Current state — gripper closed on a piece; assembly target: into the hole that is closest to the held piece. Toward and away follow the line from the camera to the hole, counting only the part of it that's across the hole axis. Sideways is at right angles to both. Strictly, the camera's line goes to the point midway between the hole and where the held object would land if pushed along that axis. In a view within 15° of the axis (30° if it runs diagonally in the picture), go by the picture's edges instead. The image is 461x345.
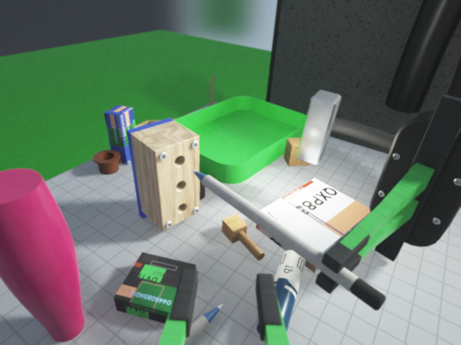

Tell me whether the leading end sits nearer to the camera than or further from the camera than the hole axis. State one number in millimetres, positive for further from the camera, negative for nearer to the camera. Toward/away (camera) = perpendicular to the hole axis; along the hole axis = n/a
-0.1
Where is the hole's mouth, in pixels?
[179, 161]
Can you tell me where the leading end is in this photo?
[192, 170]
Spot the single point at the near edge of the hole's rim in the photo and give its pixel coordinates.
[176, 158]
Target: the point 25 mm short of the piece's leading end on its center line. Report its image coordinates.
[214, 186]
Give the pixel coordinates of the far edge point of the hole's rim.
[183, 163]
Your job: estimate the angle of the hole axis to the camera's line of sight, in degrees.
45
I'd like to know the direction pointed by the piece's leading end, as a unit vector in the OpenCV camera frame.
[-0.68, -0.43, 0.59]
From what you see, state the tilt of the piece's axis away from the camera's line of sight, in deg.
48
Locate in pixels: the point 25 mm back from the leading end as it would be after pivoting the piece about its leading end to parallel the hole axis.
[214, 186]
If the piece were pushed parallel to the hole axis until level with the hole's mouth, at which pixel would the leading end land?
[179, 161]
